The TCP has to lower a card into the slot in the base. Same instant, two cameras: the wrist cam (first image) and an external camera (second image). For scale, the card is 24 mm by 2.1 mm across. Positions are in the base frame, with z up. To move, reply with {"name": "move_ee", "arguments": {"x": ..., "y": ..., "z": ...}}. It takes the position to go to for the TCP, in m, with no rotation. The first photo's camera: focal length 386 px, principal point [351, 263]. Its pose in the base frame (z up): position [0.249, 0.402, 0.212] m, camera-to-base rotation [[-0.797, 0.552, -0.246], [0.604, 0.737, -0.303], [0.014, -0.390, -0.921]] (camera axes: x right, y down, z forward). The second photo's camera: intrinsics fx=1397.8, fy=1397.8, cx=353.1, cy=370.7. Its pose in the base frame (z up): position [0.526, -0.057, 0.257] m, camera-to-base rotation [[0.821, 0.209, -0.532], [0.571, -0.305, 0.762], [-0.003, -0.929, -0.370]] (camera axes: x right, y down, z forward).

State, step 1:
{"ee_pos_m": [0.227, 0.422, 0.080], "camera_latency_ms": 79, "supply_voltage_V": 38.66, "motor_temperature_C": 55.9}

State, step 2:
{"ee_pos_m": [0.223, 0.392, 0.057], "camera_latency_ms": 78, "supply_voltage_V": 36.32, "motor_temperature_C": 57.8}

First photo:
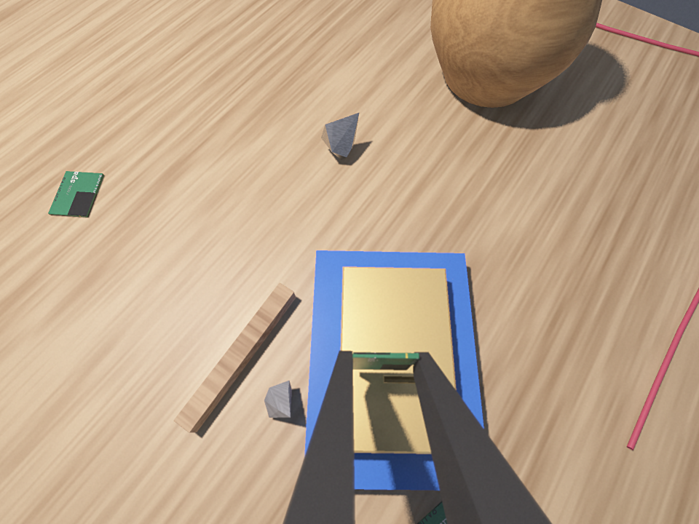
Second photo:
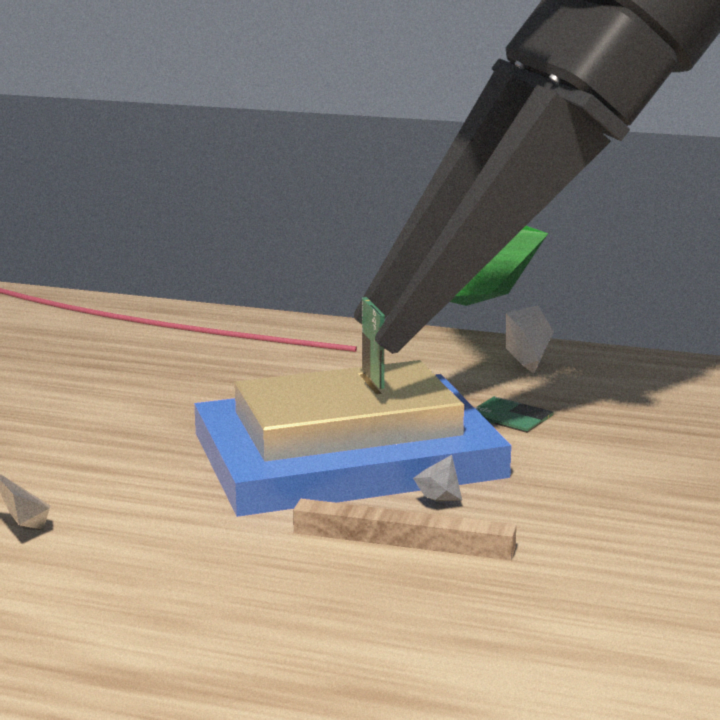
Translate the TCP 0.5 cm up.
{"name": "move_ee", "arguments": {"x": 0.223, "y": 0.392, "z": 0.062}}

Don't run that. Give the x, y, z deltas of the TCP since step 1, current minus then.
[-0.004, -0.030, -0.023]
